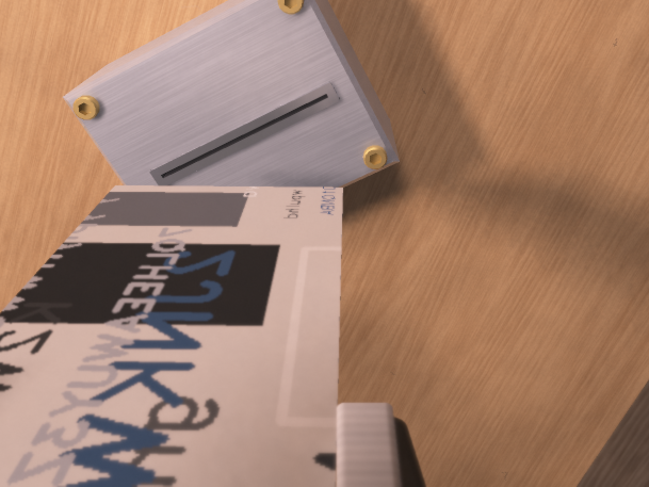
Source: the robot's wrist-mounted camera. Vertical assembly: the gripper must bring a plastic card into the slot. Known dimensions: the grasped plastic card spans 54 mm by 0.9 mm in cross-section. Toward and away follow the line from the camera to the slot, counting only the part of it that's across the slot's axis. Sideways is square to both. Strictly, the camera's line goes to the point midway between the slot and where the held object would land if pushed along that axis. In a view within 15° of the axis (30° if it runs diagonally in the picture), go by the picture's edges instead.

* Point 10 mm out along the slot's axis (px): (237, 150)
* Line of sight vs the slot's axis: 23°
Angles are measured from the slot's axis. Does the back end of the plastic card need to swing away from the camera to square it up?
Yes
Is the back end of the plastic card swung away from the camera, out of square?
No
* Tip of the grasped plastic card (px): (228, 187)
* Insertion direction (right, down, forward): [0.00, -0.32, 0.95]
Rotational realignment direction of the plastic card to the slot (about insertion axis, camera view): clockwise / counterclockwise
counterclockwise
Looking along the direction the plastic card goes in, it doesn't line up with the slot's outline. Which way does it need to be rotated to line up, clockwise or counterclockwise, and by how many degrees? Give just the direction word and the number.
counterclockwise 27
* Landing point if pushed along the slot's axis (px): (247, 138)
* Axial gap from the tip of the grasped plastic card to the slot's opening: 31 mm
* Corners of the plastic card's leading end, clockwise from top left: (121, 185), (337, 186), (337, 190), (121, 188)
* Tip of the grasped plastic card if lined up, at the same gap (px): (223, 185)
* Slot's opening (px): (242, 137)
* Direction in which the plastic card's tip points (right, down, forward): [0.02, -0.28, 0.96]
